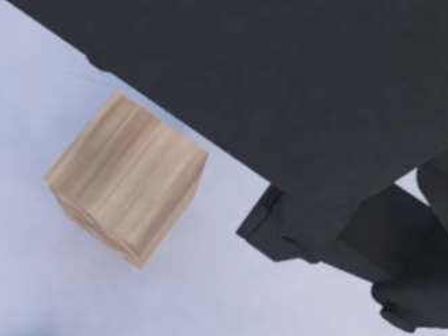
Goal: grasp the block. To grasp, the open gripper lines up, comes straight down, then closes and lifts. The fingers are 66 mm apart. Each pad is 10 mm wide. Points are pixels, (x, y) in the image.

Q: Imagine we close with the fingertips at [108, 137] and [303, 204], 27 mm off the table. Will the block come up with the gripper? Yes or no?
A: No
